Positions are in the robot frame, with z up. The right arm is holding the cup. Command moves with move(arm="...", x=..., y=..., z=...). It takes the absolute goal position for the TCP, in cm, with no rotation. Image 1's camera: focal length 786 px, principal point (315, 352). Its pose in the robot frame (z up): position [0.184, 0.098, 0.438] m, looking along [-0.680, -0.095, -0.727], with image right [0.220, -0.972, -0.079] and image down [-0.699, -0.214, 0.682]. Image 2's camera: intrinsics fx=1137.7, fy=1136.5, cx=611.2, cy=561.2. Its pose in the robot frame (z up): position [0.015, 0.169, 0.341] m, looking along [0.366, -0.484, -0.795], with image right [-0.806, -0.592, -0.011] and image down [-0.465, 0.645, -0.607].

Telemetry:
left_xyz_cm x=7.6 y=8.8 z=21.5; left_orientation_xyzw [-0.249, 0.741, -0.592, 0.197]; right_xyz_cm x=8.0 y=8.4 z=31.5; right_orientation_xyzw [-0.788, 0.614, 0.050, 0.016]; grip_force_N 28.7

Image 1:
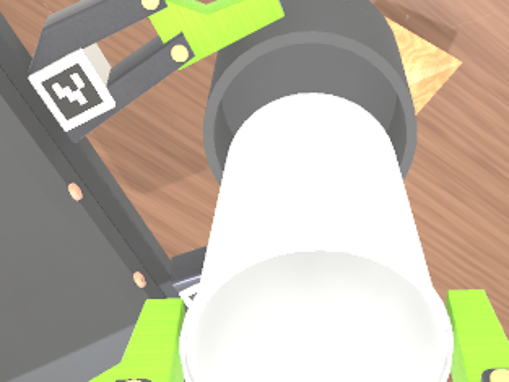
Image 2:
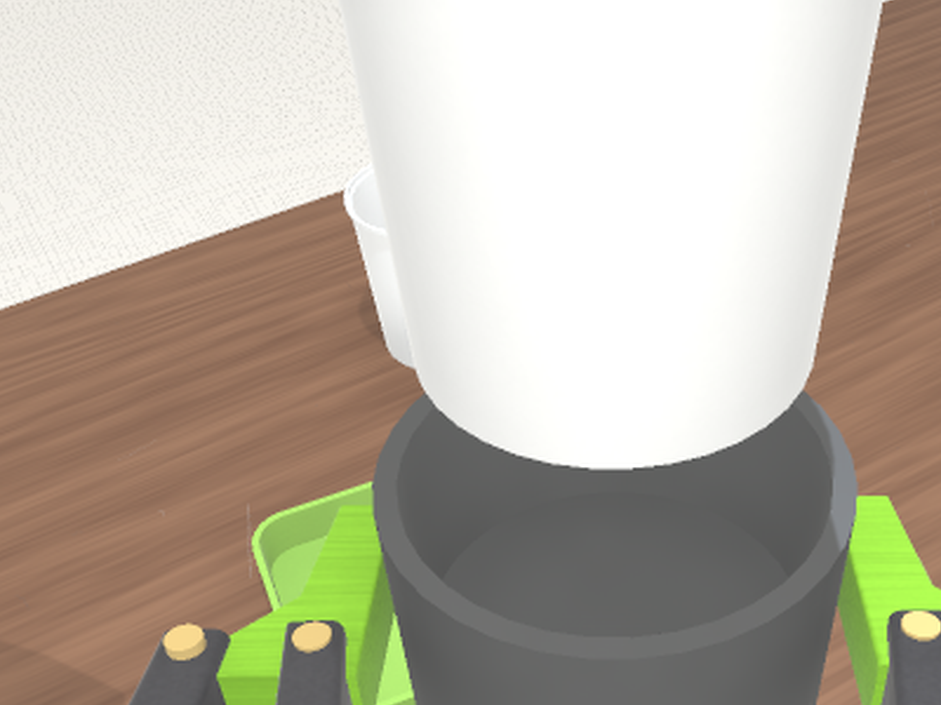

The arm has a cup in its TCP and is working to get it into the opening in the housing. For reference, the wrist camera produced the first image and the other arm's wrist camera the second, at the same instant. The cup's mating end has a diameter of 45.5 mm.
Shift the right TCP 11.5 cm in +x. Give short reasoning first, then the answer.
Now at x=8.0 y=8.4 z=31.5
Move by x=11.5 y=0.0 z=0.0
x: 8.0 + 11.5 = 19.5
y: 8.4 + 0.0 = 8.4
z: 31.5 + 0.0 = 31.5
Answer: move(arm="right", x=19.5, y=8.4, z=31.5)

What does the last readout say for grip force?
28.7 N
